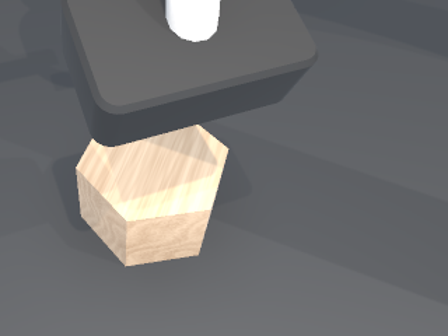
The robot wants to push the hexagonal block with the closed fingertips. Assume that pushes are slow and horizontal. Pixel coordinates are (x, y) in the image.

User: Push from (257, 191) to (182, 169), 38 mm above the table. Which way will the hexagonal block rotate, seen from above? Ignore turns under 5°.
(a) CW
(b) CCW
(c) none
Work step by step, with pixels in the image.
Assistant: In the image, it goes mostly left.
The center of mass is at (151, 183). Projected to the push's height, it's at (153, 163).
The push's line passes through the center of mass.
Pushing left, through the center of mass, slides it with almost no turn.
Answer: c
